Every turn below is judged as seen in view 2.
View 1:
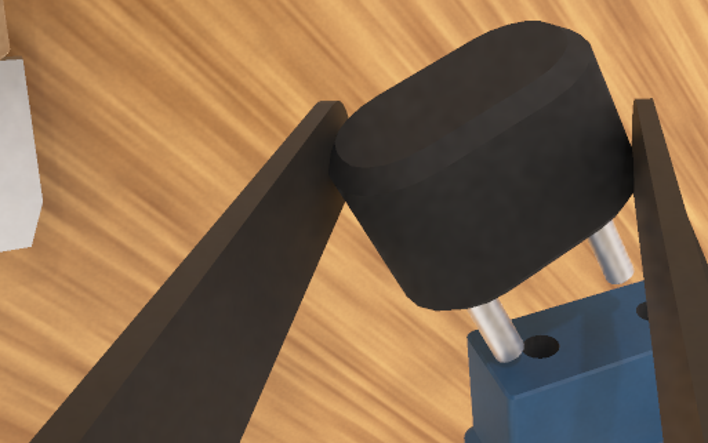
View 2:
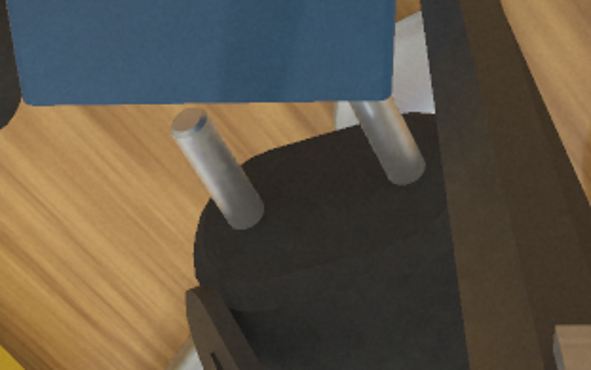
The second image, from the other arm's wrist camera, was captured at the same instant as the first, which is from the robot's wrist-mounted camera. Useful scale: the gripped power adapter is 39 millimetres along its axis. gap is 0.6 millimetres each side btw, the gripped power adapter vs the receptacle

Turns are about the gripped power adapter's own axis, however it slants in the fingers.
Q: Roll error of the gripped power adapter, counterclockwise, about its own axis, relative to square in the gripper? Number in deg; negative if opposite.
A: -29

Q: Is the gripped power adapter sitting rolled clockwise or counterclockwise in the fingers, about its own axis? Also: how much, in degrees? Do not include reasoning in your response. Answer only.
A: clockwise, 29°
